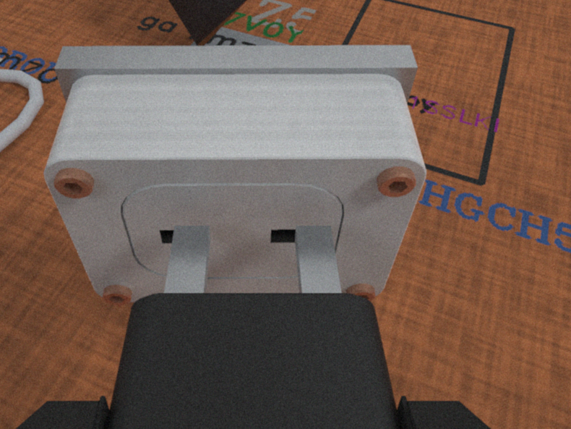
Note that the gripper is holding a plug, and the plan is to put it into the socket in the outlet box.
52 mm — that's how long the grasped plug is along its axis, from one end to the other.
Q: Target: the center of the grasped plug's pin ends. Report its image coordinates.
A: (252, 231)
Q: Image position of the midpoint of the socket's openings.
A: (233, 236)
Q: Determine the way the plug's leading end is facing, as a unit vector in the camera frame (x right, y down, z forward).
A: [0.00, -0.60, 0.80]
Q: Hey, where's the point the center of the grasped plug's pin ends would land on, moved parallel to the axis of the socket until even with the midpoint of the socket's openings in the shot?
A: (252, 213)
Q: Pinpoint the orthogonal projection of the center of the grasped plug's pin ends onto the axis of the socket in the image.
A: (233, 254)
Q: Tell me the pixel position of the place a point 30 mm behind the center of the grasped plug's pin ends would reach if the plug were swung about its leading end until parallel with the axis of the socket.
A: (254, 403)
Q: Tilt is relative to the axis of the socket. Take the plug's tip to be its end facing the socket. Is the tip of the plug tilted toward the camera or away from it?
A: away
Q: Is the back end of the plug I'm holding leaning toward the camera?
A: Yes.
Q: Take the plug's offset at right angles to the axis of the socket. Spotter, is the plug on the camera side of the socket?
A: Yes
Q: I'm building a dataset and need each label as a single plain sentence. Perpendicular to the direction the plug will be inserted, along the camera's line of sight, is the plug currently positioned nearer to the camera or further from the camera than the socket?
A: It is positioned nearer to the camera.
